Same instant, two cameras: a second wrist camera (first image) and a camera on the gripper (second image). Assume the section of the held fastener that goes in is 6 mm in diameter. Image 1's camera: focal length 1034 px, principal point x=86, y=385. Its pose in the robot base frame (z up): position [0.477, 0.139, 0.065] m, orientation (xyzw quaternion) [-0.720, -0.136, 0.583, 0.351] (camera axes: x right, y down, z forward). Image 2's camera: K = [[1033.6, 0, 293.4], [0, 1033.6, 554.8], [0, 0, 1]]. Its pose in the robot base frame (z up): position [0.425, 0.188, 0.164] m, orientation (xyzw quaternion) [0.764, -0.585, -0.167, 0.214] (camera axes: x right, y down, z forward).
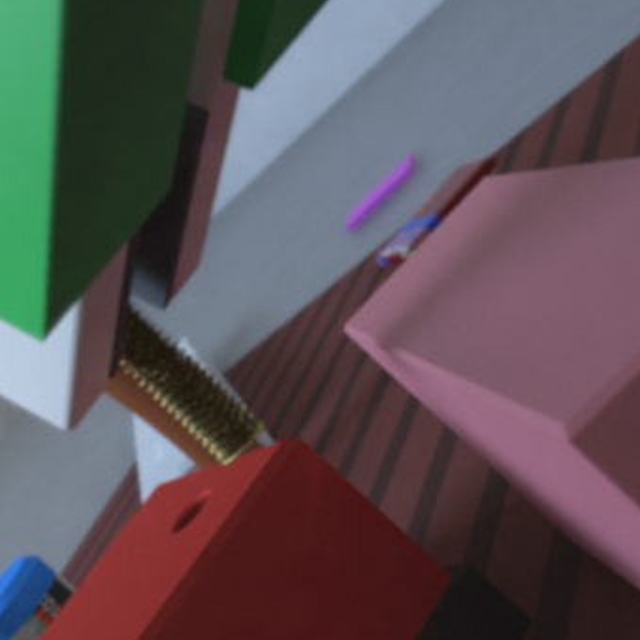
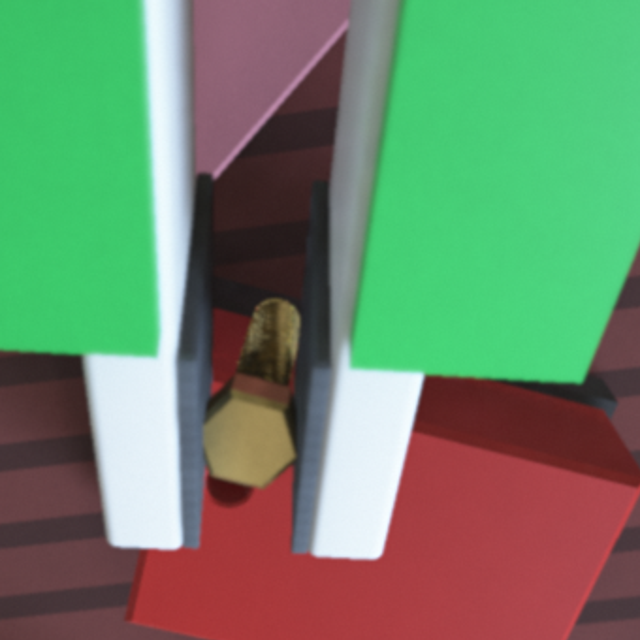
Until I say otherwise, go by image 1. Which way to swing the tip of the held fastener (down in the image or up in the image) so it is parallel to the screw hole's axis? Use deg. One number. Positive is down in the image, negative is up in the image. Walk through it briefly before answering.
Tip at x=244, y=445
10 mm back along its center line: x=172, y=375
If it were straight, that would be at x=170, y=378
The difference has a component of 4.1 px up in the image
At about 10.11 px/mm, that's 4.1 / 10.11 = 0.4 mm
Its back end leans asin(0.4 / 10) = 2° that way, so its tip points down in the image
So: -2

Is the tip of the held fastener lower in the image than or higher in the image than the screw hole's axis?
higher

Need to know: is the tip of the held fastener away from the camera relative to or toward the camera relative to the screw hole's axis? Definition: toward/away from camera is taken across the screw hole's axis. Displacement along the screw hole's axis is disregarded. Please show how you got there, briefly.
Image 1: tip at x=244, y=445, screw hole at x=190, y=511
Image 2: tip at x=276, y=321, screw hole at x=228, y=484
Let g be the gap along the axis, d the offset away from image 1's camera, and s the offset downward in image 1
s ≈ -9.4 mm
In image 1 it looks 0.4 mm out along the axis: 0.97 g + 0.23 d + 0.01 s = 0.4
In image 2 it looks -20.4 mm out along the axis: 0.47 g + 0.78 d + 0.41 s = -20.4
Solving: g = 6.5 mm, d = -25.1 mm
So: toward
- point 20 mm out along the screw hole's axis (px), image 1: x=70, y=404
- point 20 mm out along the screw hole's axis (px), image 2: x=218, y=560
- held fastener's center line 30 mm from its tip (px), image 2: x=250, y=427
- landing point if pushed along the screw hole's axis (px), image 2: x=277, y=305
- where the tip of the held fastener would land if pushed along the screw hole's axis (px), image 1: x=290, y=486

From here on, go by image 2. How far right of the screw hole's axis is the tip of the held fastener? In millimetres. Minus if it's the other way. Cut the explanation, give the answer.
4.1

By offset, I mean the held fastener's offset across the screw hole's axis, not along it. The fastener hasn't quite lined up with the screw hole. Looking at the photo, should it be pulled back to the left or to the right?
It should be pulled back to the left.
